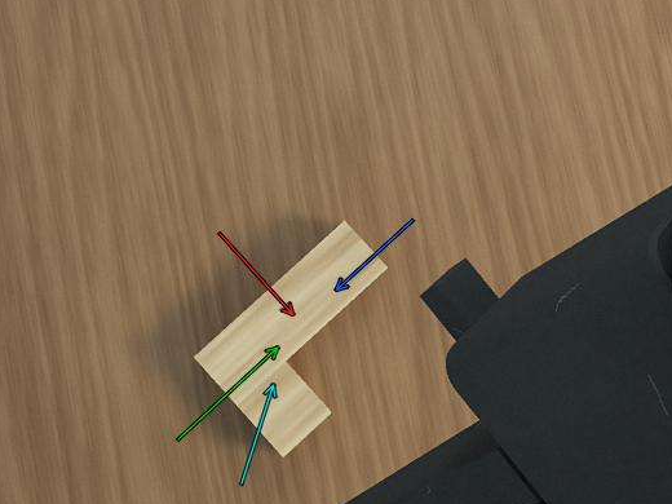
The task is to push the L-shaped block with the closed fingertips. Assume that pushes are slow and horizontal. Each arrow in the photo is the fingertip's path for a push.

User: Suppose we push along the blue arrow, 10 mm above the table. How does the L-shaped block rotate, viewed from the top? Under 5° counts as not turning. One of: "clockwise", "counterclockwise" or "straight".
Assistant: straight
